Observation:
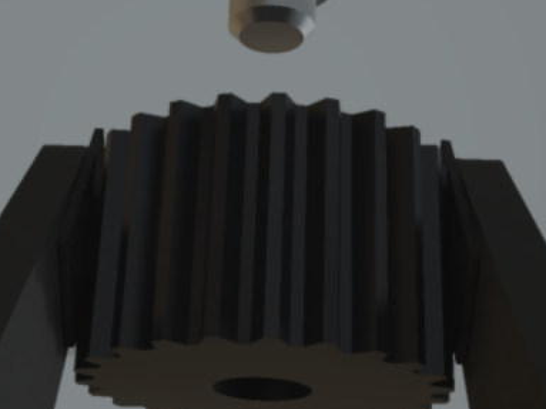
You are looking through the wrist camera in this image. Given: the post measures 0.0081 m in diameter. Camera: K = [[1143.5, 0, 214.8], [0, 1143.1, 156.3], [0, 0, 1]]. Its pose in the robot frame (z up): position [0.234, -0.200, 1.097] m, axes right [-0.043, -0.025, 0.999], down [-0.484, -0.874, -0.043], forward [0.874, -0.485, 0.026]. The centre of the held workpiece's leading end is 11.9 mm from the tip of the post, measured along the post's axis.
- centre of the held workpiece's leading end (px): (269, 173)
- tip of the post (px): (271, 37)
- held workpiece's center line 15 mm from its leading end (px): (263, 333)
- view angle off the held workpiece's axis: 66°
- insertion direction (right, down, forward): [0.05, -0.92, 0.40]
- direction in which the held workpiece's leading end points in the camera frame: [0.05, -0.91, 0.42]
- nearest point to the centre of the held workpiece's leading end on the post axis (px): (267, 156)
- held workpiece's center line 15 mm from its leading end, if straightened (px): (264, 334)
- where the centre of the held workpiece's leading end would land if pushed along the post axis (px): (273, 58)
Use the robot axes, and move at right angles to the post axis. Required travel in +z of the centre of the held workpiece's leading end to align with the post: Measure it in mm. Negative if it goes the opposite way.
-0.4
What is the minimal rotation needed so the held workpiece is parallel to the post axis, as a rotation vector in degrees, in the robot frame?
[0, 0, 1]
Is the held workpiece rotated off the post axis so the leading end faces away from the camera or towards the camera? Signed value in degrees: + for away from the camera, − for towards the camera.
+1
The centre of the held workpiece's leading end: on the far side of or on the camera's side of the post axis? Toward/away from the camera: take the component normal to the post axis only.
far side
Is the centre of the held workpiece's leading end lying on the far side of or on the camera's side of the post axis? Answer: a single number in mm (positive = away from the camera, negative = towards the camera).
+4.0
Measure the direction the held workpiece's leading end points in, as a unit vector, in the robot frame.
[0.80, 0.59, 0.10]
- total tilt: 1°
